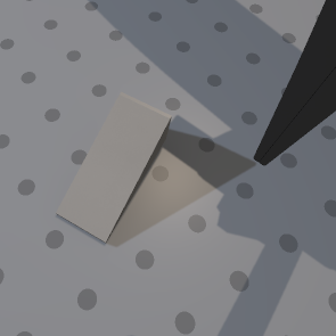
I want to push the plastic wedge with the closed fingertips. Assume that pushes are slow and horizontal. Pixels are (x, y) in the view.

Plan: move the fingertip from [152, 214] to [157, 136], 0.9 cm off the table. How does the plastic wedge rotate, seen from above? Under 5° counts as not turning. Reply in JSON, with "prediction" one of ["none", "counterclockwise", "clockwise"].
{"prediction": "counterclockwise"}

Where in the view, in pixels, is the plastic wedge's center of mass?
[122, 154]

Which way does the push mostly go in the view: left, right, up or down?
up
